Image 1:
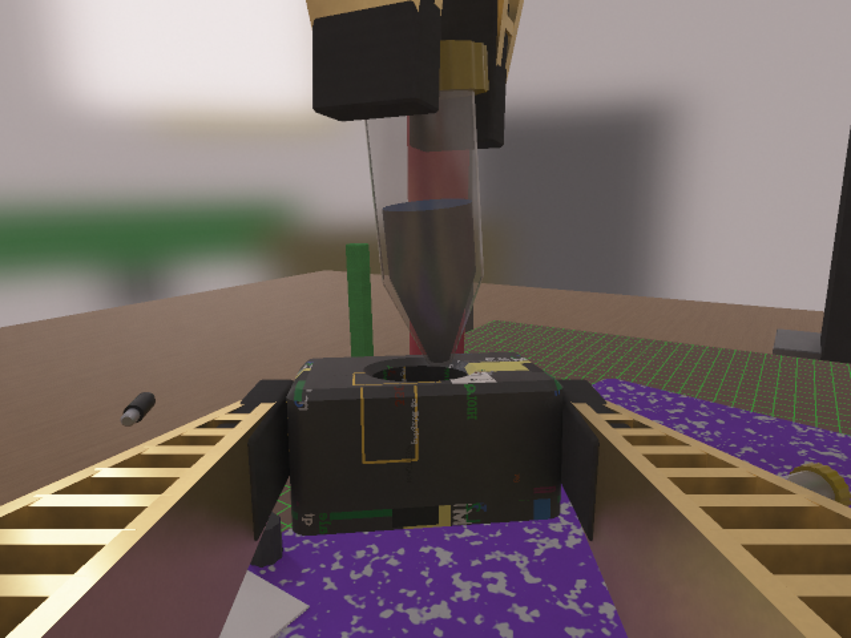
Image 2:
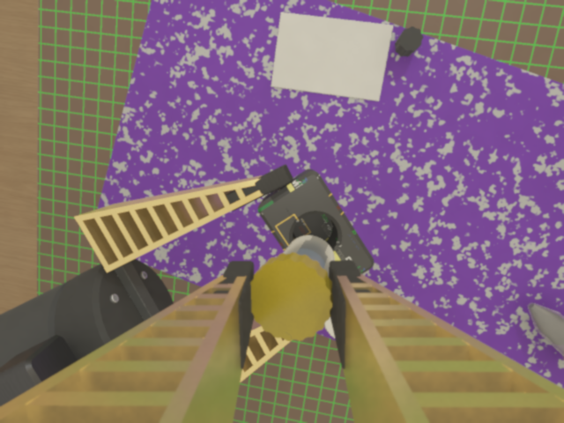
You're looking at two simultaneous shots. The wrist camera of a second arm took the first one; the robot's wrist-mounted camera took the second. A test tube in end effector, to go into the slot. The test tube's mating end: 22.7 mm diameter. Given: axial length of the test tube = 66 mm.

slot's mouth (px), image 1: [419, 368]
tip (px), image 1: [439, 361]
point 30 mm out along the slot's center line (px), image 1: [418, 242]
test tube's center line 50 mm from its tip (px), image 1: [421, 139]
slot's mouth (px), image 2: [315, 237]
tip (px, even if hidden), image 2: [315, 248]
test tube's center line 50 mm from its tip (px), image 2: [297, 283]
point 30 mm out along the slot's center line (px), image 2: [320, 252]
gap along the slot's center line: 0.0020 m
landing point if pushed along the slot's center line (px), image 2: [315, 247]
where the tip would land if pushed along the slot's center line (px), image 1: [439, 370]

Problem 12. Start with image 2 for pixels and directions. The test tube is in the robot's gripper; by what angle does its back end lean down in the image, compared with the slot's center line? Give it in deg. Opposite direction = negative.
1

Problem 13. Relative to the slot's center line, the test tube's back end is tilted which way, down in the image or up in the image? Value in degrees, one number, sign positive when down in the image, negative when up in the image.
1

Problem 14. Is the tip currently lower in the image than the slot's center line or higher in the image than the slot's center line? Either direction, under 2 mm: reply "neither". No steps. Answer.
lower

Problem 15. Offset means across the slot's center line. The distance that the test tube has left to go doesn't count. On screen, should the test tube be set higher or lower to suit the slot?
higher

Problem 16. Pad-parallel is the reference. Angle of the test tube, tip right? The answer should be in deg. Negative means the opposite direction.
12

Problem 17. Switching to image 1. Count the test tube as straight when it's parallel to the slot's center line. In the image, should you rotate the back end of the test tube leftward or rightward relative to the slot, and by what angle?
Rightward, 4°
